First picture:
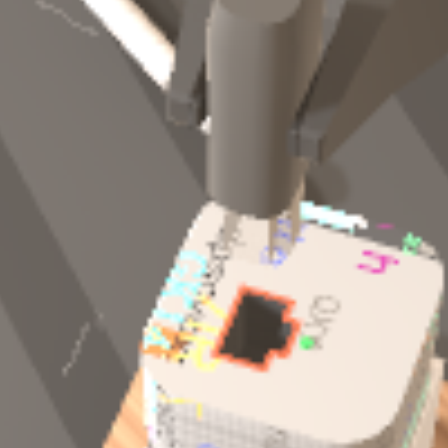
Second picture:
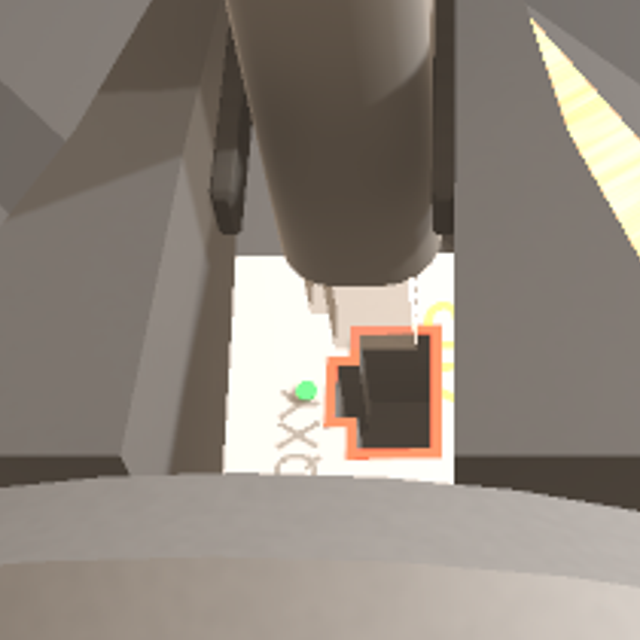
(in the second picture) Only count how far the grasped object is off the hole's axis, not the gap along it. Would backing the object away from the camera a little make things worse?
No
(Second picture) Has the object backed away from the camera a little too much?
No
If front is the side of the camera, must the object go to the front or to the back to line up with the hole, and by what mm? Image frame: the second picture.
To the back, 1.9 mm.
